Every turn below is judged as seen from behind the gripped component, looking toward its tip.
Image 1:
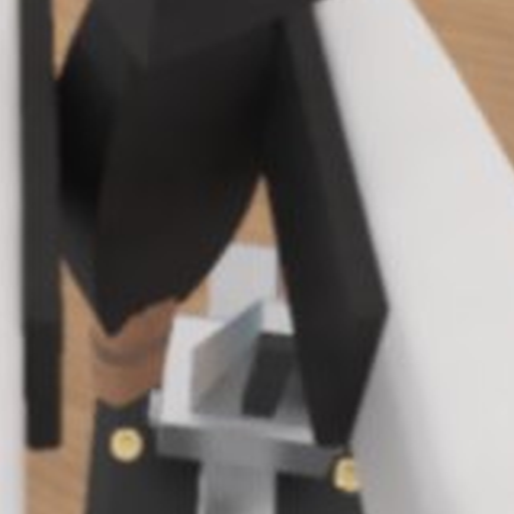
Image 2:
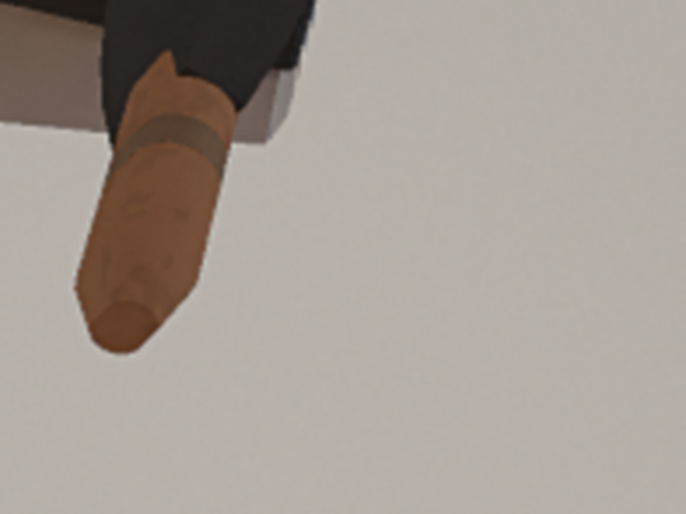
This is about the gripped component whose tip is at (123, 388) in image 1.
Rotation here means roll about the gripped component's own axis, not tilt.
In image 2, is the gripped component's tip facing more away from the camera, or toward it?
Toward
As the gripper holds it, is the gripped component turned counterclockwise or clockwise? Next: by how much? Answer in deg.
Counterclockwise, 27 deg
